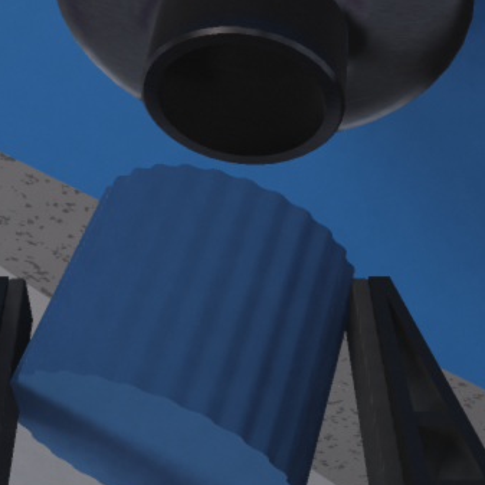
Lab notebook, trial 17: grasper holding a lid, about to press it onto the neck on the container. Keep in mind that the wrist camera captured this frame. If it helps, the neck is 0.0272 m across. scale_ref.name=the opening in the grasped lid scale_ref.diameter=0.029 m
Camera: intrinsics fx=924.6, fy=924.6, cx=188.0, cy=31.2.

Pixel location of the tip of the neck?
[240, 103]
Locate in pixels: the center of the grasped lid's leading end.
[223, 250]
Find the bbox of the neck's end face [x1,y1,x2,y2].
[143, 33, 340, 164]
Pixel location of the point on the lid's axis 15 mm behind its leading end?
[184, 355]
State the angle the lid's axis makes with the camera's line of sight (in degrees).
60
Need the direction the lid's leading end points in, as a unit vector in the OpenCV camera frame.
[0.33, -0.67, 0.66]
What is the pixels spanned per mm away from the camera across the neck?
4.9
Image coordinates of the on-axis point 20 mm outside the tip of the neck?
[220, 232]
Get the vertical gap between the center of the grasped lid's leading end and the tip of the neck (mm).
15
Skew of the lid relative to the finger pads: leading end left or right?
right
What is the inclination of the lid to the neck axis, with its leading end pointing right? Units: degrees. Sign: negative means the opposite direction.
10
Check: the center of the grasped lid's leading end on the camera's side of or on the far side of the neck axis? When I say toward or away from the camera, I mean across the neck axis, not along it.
far side
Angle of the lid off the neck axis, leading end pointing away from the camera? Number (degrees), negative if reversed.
-1
